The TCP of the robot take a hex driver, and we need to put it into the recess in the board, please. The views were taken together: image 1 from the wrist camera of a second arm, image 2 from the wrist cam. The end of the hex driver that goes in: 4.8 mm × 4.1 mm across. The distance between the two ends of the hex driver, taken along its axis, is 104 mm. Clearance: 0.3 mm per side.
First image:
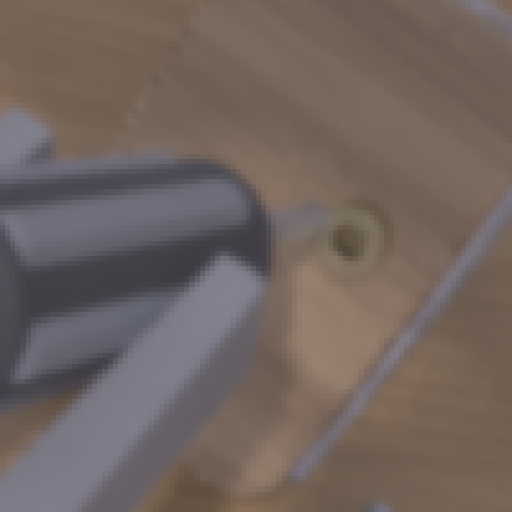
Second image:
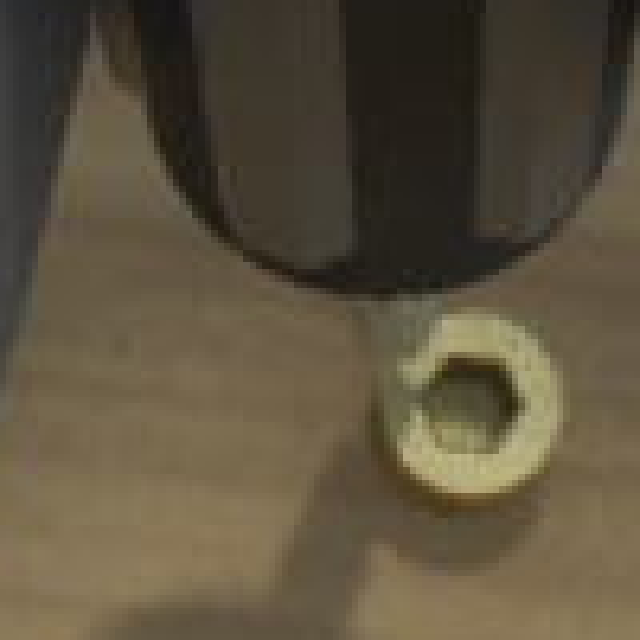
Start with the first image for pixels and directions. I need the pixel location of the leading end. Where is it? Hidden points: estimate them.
(316,217)
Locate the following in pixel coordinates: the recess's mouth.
(346,243)
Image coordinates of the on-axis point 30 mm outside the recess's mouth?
(280,291)
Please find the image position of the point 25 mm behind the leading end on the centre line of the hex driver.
(249,232)
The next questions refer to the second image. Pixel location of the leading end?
(394,326)
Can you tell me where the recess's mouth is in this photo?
(471,402)
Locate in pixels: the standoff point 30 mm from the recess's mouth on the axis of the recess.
(538,291)
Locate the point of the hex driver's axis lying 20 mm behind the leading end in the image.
(390,216)
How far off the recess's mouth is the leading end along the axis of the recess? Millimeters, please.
5.8 mm
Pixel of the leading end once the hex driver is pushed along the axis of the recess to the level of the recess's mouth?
(384,347)
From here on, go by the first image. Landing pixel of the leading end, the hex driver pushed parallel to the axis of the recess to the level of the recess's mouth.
(329,209)
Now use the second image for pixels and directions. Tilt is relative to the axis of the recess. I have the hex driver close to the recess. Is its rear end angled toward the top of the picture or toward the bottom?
Top
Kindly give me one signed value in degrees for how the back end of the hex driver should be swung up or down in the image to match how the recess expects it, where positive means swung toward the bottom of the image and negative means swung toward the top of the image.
+4°
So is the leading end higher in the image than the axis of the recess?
yes
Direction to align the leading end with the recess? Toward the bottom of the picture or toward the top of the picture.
down
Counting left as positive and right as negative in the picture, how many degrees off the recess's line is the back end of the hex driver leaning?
6°
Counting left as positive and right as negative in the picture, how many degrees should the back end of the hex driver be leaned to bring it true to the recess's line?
-6°
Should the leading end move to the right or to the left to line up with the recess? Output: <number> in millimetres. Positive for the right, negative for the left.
+5.0
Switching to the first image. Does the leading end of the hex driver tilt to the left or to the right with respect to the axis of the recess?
right
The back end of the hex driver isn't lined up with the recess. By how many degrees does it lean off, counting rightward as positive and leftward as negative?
-3°
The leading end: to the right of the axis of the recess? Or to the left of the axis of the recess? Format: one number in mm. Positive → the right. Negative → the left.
-3.1
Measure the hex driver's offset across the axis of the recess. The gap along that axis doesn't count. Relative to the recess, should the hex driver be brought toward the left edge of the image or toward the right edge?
It should be brought toward the right edge.
